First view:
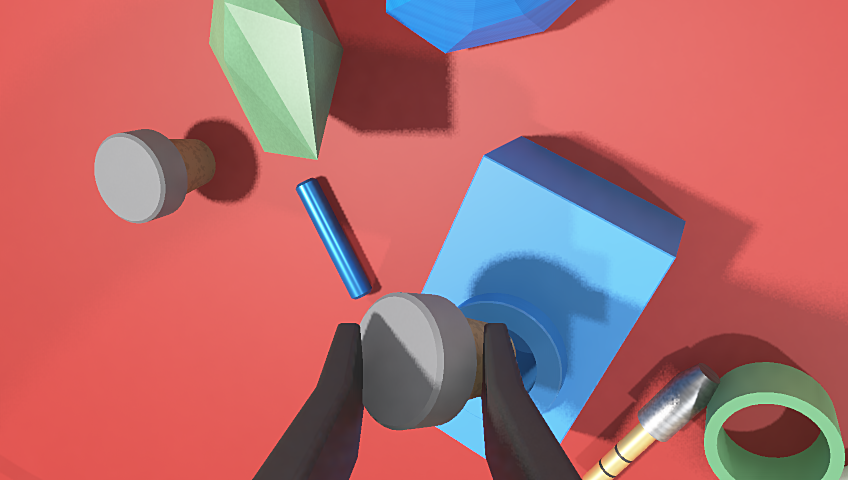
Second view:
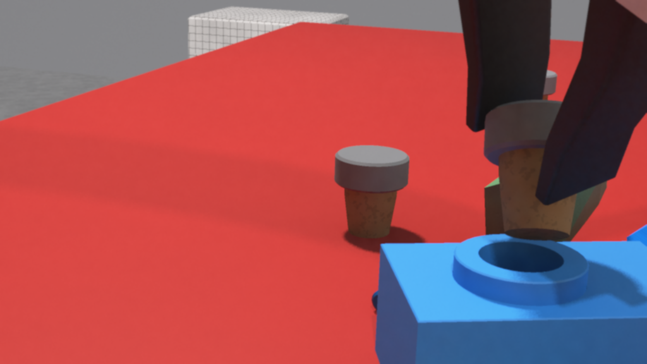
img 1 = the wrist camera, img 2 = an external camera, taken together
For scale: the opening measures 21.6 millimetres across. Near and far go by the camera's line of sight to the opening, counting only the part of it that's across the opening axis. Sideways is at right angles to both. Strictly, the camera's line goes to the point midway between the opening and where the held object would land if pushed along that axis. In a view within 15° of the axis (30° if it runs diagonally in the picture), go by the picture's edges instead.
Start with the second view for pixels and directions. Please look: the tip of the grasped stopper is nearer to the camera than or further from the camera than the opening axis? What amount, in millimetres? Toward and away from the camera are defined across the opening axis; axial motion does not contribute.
3 mm further
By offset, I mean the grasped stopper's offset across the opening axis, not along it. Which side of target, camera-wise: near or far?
Far.
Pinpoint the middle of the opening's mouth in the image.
(520, 256)
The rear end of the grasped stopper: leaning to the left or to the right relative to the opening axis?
Left
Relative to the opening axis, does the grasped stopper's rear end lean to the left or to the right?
Left
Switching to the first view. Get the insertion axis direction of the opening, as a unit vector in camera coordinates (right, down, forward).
[0.38, -0.26, 0.89]
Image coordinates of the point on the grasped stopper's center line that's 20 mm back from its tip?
(431, 359)
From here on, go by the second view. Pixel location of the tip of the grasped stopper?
(536, 234)
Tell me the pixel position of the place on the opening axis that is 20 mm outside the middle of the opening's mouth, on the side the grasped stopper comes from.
(528, 181)
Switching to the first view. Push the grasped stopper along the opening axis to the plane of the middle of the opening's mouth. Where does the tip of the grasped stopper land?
(496, 348)
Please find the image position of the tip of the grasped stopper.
(489, 357)
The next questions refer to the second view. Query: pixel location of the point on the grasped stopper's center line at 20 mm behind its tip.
(539, 159)
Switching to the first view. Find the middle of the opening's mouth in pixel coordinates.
(495, 364)
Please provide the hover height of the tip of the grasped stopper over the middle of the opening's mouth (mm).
5
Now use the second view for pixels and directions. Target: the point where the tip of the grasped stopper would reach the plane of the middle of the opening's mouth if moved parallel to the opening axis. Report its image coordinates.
(534, 254)
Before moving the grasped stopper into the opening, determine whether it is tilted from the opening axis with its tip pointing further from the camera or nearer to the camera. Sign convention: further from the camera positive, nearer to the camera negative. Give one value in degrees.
-30
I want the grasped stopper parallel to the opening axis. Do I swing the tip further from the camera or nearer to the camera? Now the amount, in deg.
30° further
